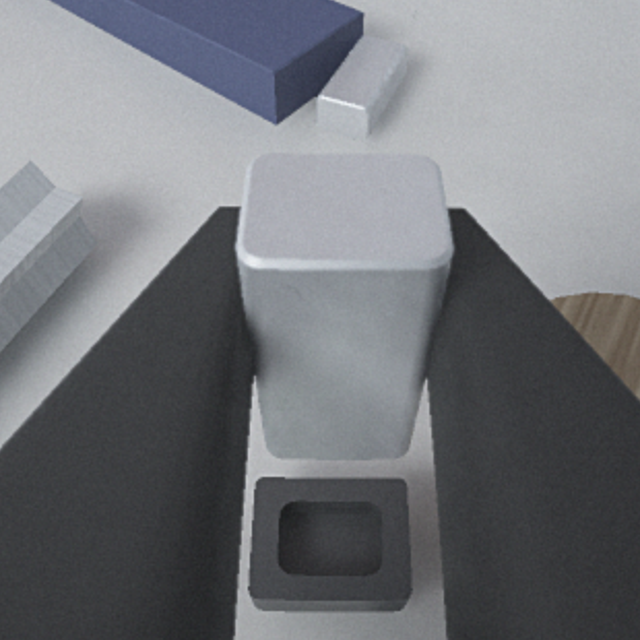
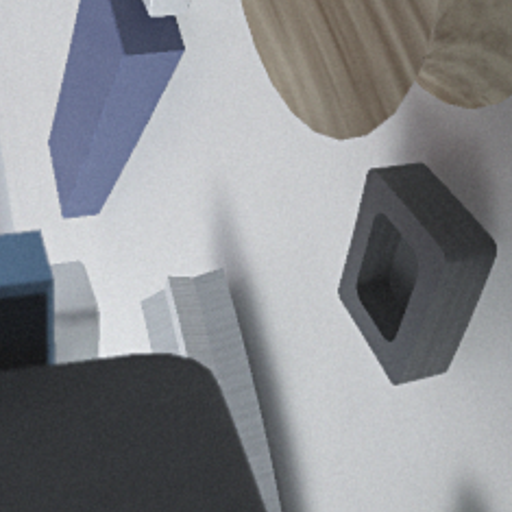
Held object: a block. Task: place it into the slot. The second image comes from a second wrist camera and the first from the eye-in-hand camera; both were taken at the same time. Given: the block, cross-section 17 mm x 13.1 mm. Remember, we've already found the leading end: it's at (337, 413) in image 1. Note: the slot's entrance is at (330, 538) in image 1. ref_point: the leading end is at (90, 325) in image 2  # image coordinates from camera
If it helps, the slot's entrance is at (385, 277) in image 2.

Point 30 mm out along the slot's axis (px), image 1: (332, 480)
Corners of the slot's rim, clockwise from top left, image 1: (280, 500), (381, 501), (384, 575), (276, 574)
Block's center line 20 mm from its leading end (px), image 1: (340, 322)
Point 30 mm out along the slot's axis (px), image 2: (227, 305)
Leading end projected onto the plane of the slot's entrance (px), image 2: (385, 275)
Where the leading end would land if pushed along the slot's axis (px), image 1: (332, 537)

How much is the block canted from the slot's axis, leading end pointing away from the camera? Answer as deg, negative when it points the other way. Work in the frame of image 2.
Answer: 0

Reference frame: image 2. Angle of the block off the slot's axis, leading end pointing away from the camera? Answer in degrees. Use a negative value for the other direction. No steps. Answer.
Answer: 0
